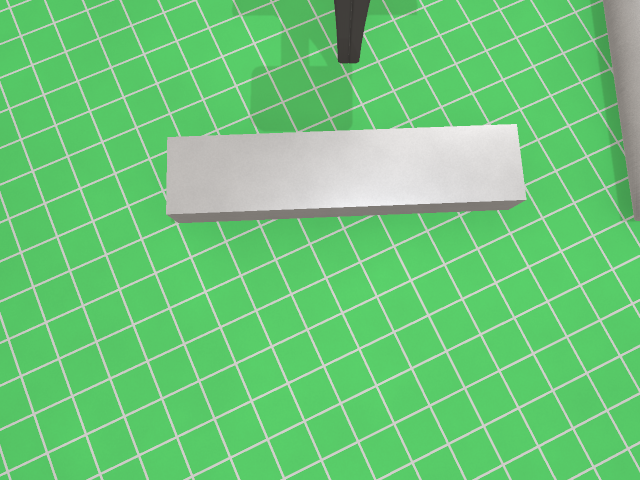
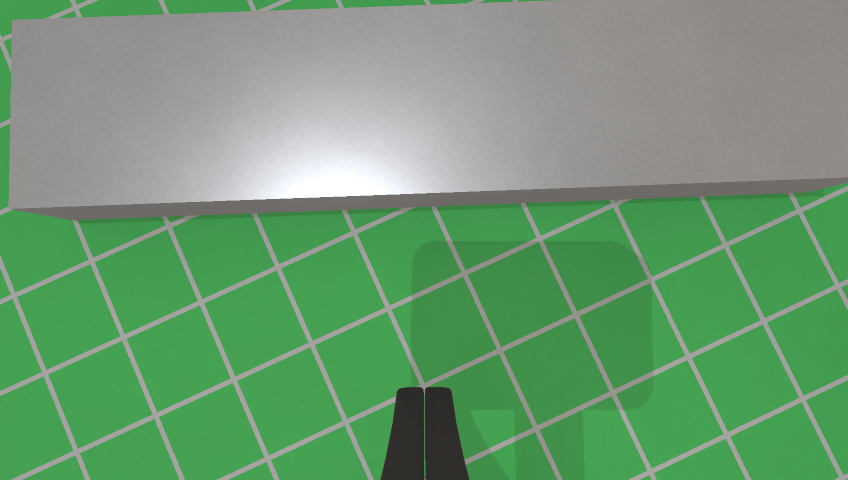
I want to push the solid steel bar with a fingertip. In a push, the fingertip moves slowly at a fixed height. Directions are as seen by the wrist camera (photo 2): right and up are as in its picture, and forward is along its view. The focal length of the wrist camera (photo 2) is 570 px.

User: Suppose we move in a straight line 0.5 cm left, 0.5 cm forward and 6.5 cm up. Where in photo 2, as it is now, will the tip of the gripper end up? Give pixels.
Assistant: (398, 78)

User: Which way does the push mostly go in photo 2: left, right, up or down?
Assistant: up

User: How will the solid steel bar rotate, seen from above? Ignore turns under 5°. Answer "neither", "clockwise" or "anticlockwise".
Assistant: clockwise
